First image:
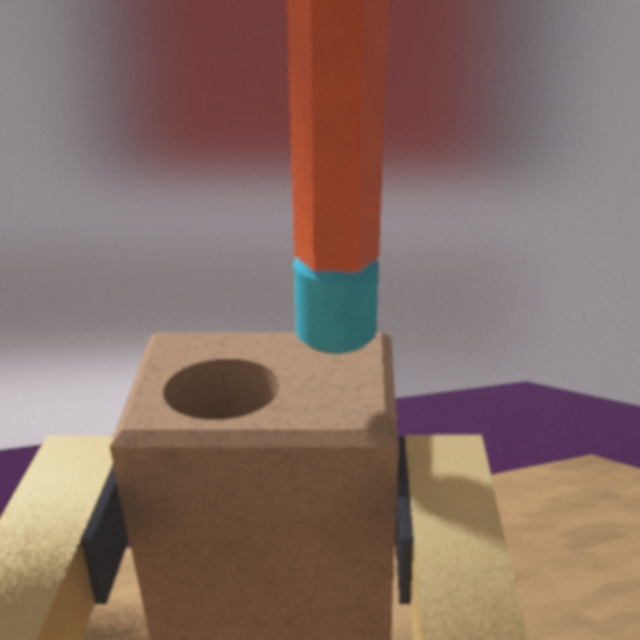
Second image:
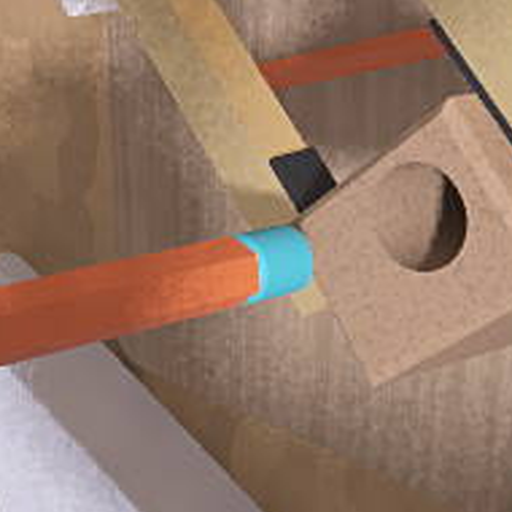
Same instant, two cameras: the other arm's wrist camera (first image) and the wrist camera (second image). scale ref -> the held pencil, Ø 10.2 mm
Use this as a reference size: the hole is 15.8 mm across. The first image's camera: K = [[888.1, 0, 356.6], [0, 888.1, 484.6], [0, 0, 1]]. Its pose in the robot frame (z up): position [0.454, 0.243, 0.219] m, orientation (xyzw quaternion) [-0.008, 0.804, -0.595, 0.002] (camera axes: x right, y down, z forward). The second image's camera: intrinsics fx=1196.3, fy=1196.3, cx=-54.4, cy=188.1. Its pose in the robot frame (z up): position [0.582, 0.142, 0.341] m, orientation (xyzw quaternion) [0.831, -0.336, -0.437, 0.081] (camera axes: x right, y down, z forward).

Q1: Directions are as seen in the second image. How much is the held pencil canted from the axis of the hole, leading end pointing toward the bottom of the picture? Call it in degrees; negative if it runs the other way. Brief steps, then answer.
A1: Leading end at [291, 257]
50 mm back along its center line: [12, 323]
If it were straight, that would be at [13, 317]
The difference has a component of 5.8 px toward the bottom of the picture
At about 7.9 px/mm, that's 5.8 / 7.9 = 0.7 mm
Its tail end leans asin(0.7 / 50) = 1° that way, so its leading end points toward the top of the picture
Final answer: -1
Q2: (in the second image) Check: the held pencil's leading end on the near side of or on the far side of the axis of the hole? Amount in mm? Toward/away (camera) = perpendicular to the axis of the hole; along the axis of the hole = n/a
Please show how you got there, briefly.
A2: The second image: leading end at [291, 257], hole at [417, 217]
The first image: leading end at [336, 338], hole at [221, 387]
Let g be the gap along the axis, d the offset away from the second image's camera, and s the offset downward in the second image
s ≈ 1.9 mm
In the second image it looks 18.4 mm out along the axis: 0.62 g + 0.78 d - 0.01 s = 18.4
In the first image it looks 4.8 mm out along the axis: 0.85 g - 0.25 d + 0.46 s = 4.8
Solving: g = 9.4 mm, d = 16.2 mm
Final answer: 16.2 mm to the far side
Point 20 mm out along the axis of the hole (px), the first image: [206, 247]
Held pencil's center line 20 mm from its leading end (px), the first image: [337, 179]
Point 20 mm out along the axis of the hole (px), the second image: [319, 237]
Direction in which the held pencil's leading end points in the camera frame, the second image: [0.86, -0.14, 0.50]
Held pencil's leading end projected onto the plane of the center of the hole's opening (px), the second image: [335, 248]
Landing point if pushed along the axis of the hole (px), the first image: [337, 401]
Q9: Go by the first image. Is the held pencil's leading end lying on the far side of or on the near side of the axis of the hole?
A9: Near side
